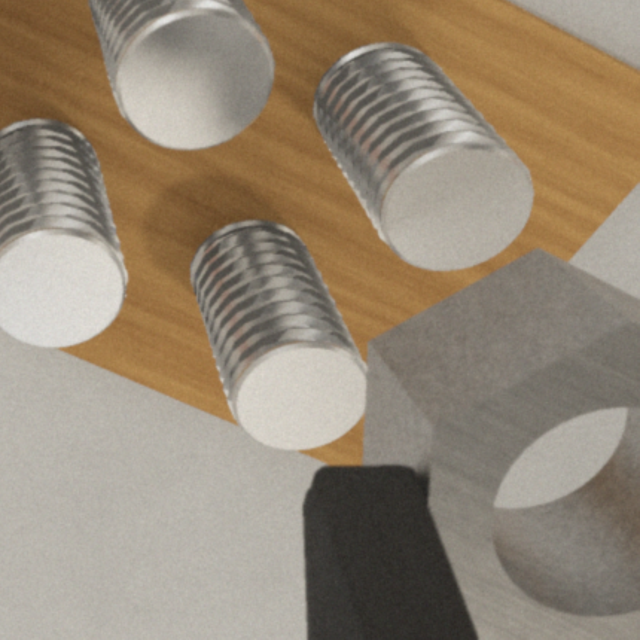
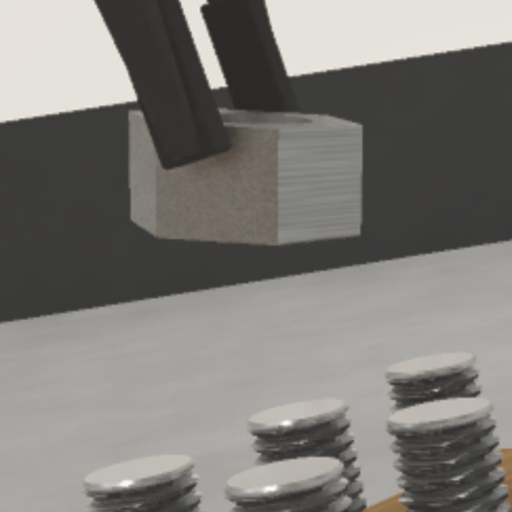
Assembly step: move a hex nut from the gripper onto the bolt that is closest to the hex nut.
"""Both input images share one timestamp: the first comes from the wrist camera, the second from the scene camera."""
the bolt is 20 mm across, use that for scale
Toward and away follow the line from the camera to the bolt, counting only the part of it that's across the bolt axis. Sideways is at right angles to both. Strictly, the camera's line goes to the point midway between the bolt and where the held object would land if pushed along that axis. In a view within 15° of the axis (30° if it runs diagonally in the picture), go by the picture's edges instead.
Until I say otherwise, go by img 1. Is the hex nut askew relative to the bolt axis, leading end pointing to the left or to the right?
left
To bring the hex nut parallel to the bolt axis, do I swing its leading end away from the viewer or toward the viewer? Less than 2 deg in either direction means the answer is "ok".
toward
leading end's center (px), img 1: (522, 417)
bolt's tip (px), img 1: (458, 211)
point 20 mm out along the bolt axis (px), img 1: (524, 303)
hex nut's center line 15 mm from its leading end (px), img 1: (600, 501)
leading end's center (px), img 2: (244, 228)
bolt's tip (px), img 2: (283, 472)
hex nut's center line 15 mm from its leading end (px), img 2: (245, 131)
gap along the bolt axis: 37.9 mm
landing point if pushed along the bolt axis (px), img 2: (289, 461)
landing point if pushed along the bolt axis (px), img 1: (397, 218)
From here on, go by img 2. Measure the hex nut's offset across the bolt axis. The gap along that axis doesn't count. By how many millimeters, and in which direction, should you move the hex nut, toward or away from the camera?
7.5 mm toward the camera
